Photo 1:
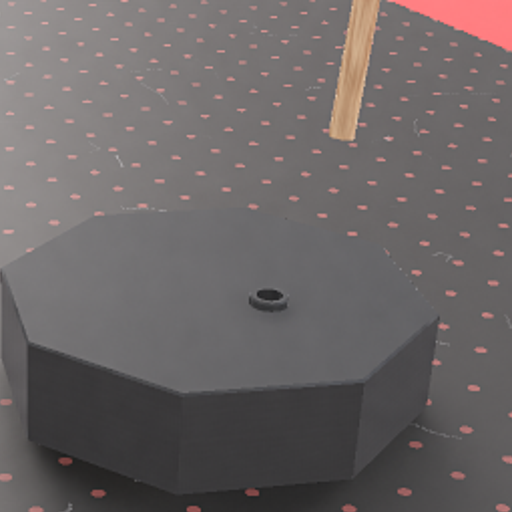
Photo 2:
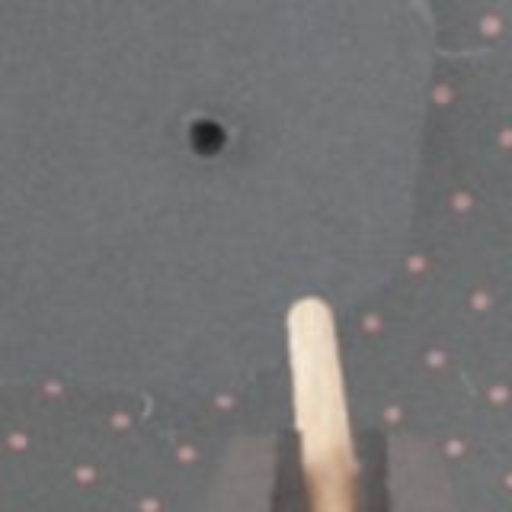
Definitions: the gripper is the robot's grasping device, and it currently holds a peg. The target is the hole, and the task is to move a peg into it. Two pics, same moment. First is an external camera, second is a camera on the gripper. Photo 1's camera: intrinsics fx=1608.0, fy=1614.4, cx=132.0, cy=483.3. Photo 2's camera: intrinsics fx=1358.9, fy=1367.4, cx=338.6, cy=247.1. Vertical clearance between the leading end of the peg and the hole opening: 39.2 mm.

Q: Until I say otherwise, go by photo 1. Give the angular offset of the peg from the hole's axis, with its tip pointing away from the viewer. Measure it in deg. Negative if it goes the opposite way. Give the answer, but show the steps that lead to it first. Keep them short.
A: Tip at [341, 136]
20 mm back along its center line: [361, 28]
If it were straight, that would be at [352, 30]
The difference has a component of 3.2 px away from the viewer
At about 1.57 px/mm, that's 3.2 / 1.57 = 2.0 mm
Its back end leans asin(2.0 / 20) = 6° that way, so its tip points toward the viewer
=> -6

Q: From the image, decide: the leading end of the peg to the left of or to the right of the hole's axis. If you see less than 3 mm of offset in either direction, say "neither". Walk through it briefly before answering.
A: Tip at [341, 136], hole at [269, 295]
Gap along the axis ≈ 39.2 mm
Pushed straight in, it lands at [321, 324]
Its miss has a component of 54.5 px to the right
Scale that way ≈ 4.91 px/mm
Offset = 54.5 / 4.91 = 11.1 mm
=> right

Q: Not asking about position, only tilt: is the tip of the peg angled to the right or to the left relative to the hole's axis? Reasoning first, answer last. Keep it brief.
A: Tip at [341, 136]
20 mm back along its center line: [361, 28]
If it were straight, that would be at [352, 30]
The difference has a component of 8.9 px to the right
At about 5.52 px/mm, that's 8.9 / 5.52 = 1.6 mm
Its back end leans asin(1.6 / 20) = 5° that way, so its tip points to the left
=> left

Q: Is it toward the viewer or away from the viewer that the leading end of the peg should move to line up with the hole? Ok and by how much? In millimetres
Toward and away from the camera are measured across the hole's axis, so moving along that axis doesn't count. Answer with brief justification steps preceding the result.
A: Photo 1: tip at [341, 136], hole at [269, 295]
Photo 2: tip at [310, 318], hole at [206, 139]
Let g be the gap along the axis, d the offset away from photo 1's camera, and s the offset to the right in photo 1
s ≈ 11.1 mm
In photo 1 it looks 30.4 mm out along the axis: 0.91 g + 0.42 d - 0.01 s = 30.4
In photo 2 it looks 18.8 mm out along the axis: 0.38 g - 0.79 d - 0.48 s = 18.8
Solving: g = 39.0 mm, d = -11.8 mm
=> away, 11.8 mm
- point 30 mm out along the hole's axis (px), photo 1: [281, 156]
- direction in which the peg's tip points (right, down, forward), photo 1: [-0.12, 0.89, 0.45]
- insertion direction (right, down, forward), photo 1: [-0.03, 0.85, 0.53]
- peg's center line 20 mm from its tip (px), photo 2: [318, 390]
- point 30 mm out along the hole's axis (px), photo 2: [191, 230]
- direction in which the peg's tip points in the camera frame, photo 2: [-0.06, -0.33, 0.94]
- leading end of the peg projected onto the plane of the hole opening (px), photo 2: [308, 186]
